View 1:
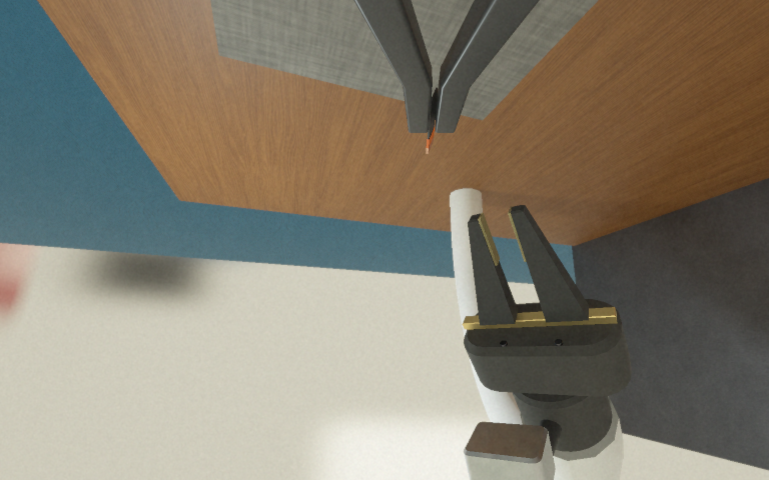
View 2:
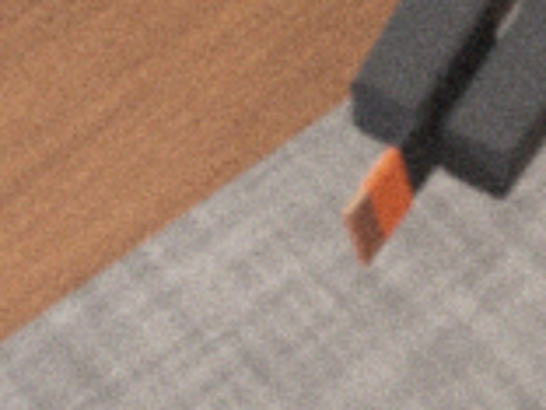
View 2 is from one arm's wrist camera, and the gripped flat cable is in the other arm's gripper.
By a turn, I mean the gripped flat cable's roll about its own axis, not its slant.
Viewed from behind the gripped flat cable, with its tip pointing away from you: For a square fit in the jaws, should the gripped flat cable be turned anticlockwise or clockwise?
anticlockwise
